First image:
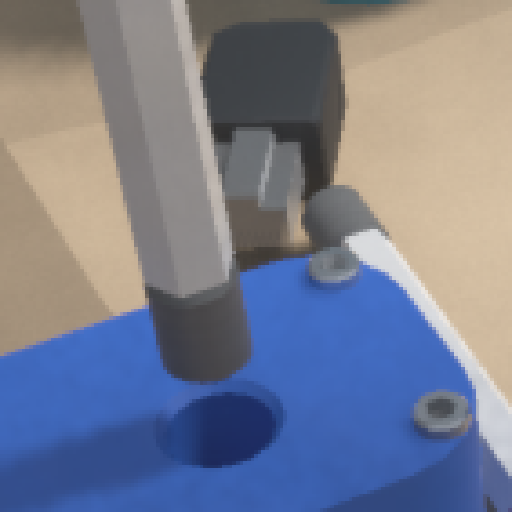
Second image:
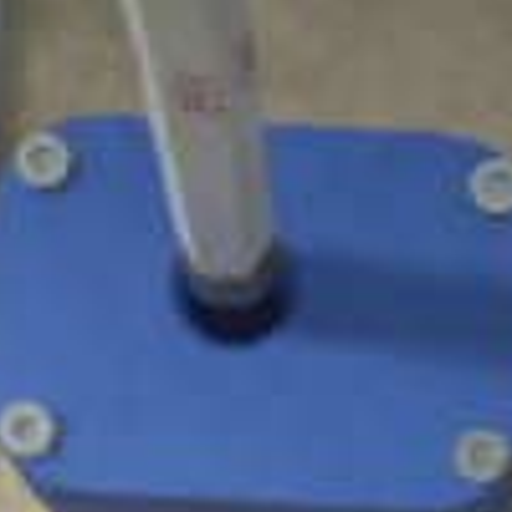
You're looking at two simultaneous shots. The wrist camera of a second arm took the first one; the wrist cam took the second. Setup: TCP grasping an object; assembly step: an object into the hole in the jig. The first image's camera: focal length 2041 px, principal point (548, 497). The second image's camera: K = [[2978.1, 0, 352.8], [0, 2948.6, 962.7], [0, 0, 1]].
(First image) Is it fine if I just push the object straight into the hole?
Yes. It's lined up and straight, so guide it straight in.
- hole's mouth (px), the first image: (219, 422)
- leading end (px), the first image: (208, 360)
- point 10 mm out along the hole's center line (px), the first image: (203, 347)
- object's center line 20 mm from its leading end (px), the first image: (173, 194)
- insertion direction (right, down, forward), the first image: [0.04, 0.70, 0.71]
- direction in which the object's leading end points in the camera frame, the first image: [0.04, 0.70, 0.71]
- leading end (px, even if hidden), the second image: (231, 263)
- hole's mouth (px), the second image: (236, 287)
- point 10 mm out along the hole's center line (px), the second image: (231, 263)
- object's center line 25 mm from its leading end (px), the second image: (219, 196)
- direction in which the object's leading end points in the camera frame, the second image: [0.00, 0.00, 1.00]
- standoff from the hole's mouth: 8.5 mm
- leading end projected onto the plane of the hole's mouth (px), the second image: (235, 284)
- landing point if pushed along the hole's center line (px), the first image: (221, 423)
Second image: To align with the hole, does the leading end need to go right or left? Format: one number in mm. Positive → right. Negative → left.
0.1
